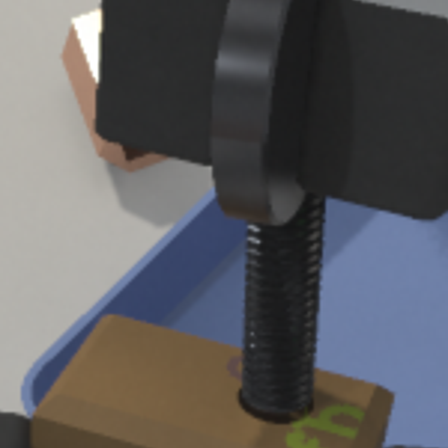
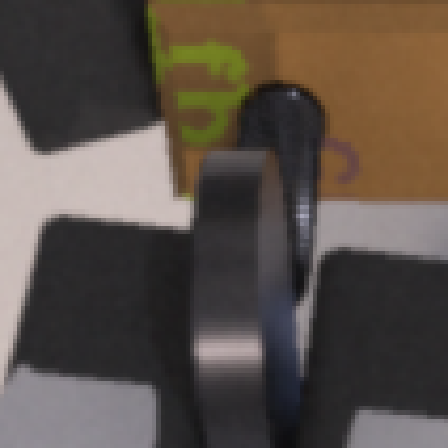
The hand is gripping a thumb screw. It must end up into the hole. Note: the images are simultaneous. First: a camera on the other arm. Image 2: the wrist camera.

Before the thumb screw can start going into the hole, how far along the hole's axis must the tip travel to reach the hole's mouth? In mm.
0.4 mm

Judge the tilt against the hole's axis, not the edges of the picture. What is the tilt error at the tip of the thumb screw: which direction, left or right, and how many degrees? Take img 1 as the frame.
Right, 5°

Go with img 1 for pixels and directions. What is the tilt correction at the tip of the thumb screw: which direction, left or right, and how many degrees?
Left, 5°

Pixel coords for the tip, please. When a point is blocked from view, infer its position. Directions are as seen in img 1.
(277, 395)

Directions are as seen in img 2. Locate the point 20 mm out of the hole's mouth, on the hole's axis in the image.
(232, 281)

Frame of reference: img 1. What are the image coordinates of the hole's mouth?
(275, 400)

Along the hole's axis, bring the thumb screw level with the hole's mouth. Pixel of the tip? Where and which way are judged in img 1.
(276, 398)

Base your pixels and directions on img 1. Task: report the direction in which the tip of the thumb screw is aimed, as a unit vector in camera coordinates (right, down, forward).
[-0.02, 0.77, 0.64]

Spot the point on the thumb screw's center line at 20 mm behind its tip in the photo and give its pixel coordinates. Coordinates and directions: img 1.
(288, 169)

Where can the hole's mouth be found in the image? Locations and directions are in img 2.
(282, 121)

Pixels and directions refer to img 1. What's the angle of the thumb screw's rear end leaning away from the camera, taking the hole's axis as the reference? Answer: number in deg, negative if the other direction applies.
2

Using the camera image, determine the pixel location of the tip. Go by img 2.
(281, 126)

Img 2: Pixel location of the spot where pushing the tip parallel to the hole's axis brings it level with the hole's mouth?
(282, 123)
